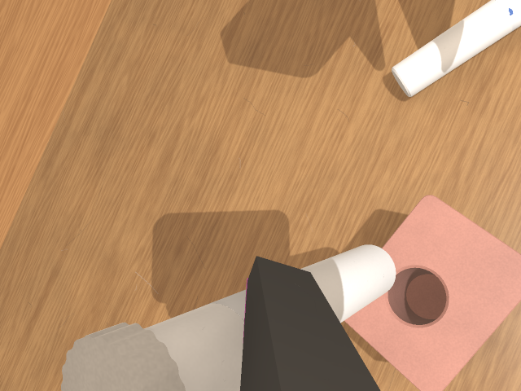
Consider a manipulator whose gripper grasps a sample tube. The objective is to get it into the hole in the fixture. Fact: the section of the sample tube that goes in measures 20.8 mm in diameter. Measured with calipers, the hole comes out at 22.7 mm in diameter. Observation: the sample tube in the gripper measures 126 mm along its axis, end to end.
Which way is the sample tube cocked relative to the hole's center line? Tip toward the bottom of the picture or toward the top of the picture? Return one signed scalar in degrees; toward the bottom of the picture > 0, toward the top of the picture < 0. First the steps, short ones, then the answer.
Tip at (371,269)
50 mm back along its center line: (311,300)
If it were straight, that would be at (337,260)
The difference has a component of 39.3 px toward the bottom of the picture
At about 3.28 px/mm, that's 39.3 / 3.28 = 12.0 mm
Its back end leans asin(12.0 / 50) = 14° that way, so its tip points toward the top of the picture
Final answer: -14

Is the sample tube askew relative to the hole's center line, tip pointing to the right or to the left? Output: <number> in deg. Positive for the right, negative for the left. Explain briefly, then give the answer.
Tip at (371,269)
50 mm back along its center line: (311,300)
If it were straight, that would be at (337,260)
The difference has a component of 29.7 px to the left
At about 3.11 px/mm, that's 29.7 / 3.11 = 9.5 mm
Its back end leans asin(9.5 / 50) = 11° that way, so its tip points to the right
Final answer: 11

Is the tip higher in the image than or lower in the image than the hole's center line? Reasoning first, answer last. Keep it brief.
Tip at (371,269), hole at (416,295)
Gap along the axis ≈ 9.8 mm
Pushed straight in, it lands at (376,271)
Its miss has a component of 25.5 px toward the top of the picture
Scale that way ≈ 2.47 px/mm
Offset = 25.5 / 2.47 = 10.3 mm
Final answer: higher

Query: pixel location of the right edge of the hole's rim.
(446,295)

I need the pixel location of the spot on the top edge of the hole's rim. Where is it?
(413,267)

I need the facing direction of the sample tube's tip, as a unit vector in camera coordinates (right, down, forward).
[0.58, -0.06, 0.82]
